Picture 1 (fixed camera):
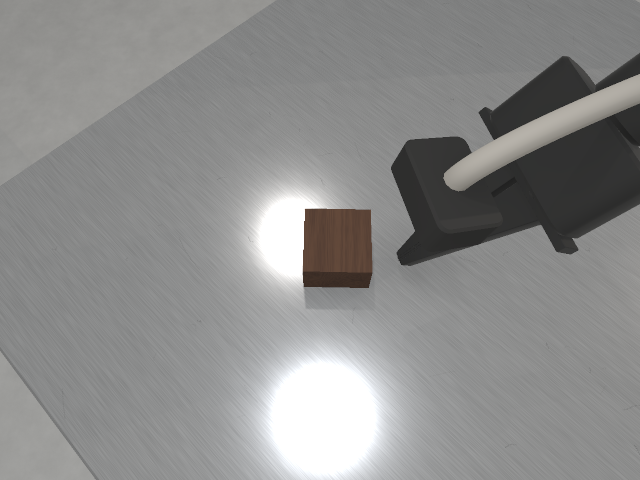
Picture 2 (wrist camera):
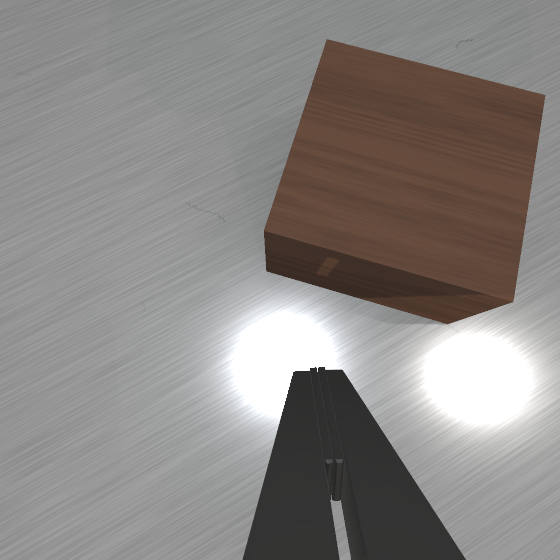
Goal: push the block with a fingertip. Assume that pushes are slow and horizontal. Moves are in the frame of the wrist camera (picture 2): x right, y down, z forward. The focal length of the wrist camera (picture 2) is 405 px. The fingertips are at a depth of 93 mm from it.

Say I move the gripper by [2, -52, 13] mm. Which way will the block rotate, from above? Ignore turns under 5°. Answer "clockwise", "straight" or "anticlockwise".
clockwise
